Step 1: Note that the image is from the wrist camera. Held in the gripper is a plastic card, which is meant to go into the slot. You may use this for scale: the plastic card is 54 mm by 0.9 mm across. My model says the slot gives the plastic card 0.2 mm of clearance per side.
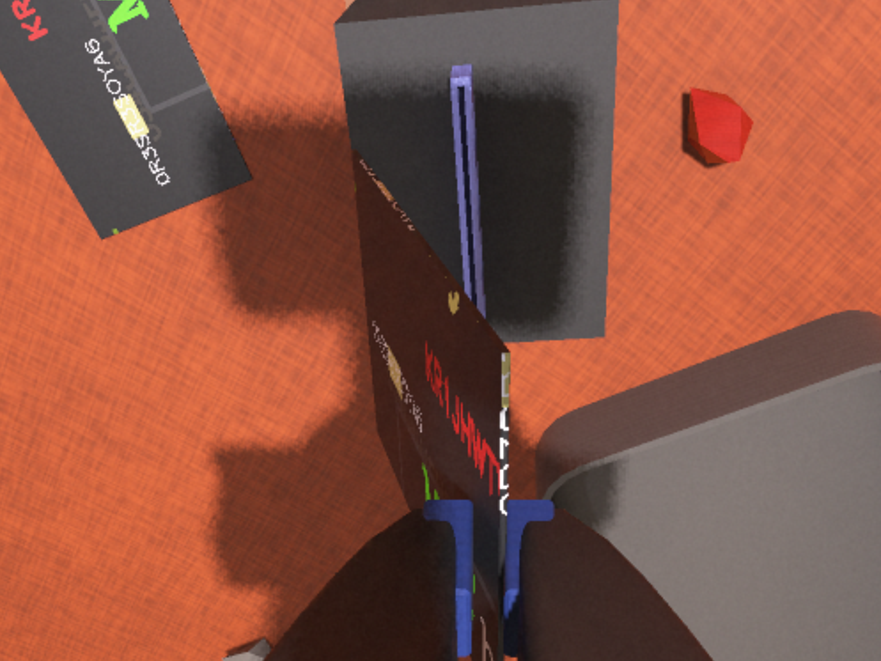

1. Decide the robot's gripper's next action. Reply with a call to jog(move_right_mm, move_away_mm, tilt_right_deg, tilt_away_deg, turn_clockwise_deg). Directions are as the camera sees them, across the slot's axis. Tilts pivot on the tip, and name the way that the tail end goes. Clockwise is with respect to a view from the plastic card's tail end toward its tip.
jog(17.9, -5.5, -17, 5, -3)
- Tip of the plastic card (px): [367, 305]
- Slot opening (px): [469, 224]
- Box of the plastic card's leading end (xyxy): [351, 157, 380, 424]
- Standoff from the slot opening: 41.5 mm
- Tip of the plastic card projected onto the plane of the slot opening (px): [387, 232]
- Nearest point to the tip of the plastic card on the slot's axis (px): [464, 296]
